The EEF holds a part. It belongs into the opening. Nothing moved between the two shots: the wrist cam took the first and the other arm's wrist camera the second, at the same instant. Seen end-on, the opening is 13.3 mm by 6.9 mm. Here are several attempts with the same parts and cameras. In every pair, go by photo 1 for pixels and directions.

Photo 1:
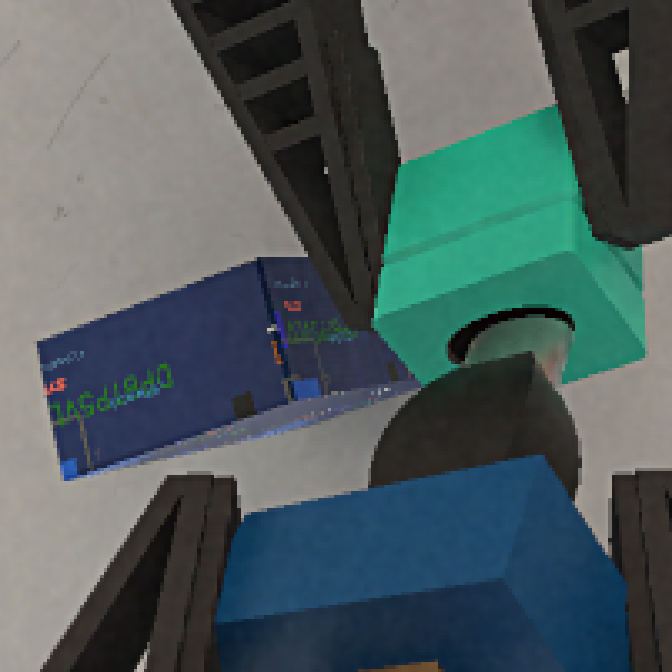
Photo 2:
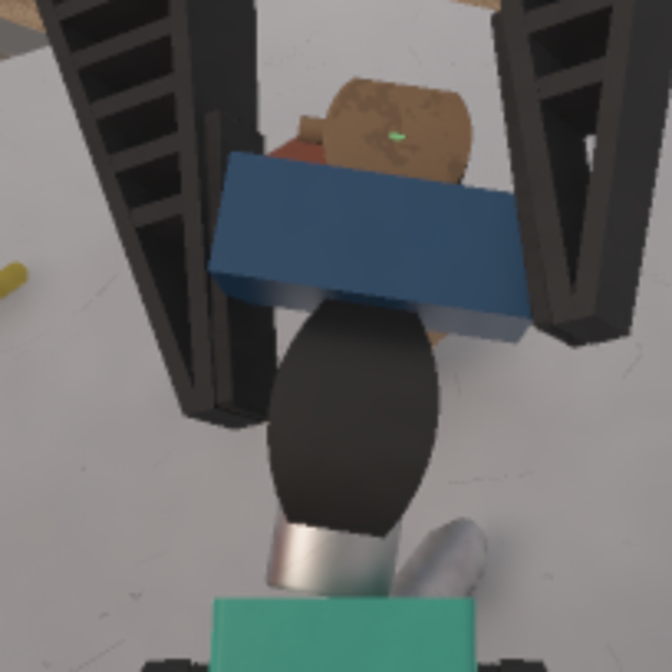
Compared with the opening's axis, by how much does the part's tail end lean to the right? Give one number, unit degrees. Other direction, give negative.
-13
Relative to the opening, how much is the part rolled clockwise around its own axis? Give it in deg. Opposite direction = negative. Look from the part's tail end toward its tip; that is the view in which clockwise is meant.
-2
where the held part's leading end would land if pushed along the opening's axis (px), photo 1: (522,329)

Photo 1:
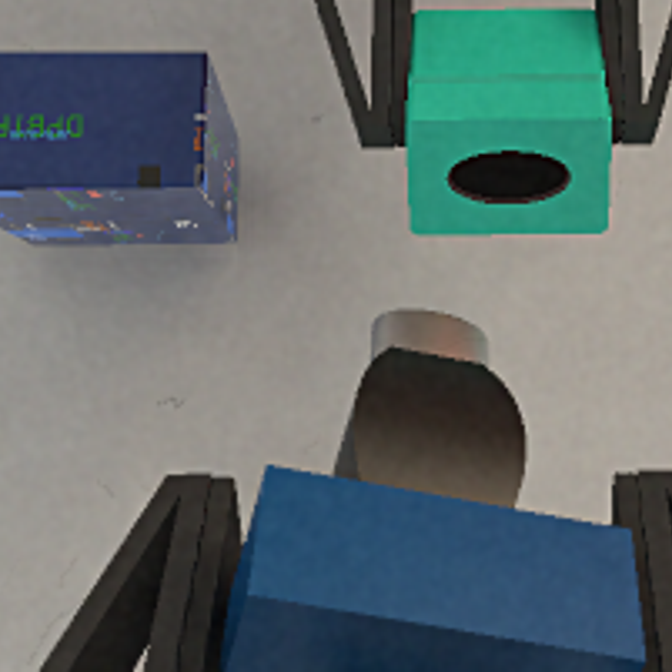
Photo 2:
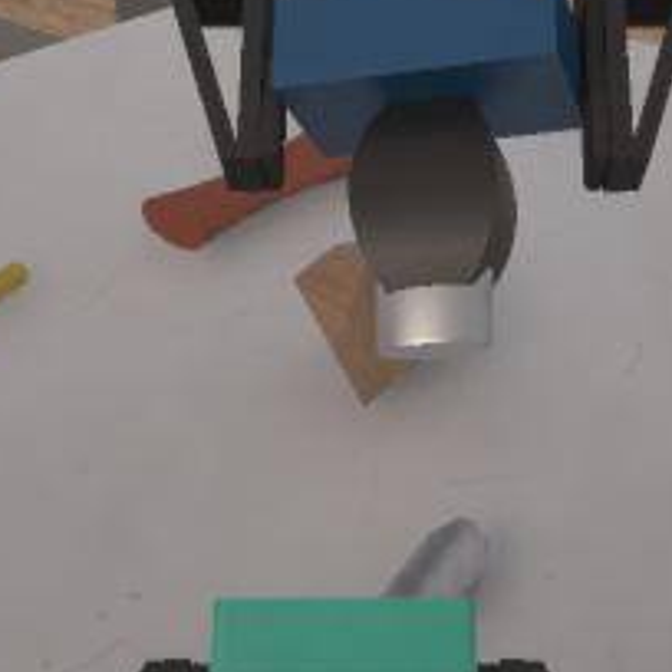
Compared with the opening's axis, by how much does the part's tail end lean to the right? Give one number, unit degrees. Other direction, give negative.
0
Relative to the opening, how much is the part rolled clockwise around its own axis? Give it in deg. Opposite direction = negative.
15
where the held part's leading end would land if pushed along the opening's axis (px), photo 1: (435,171)
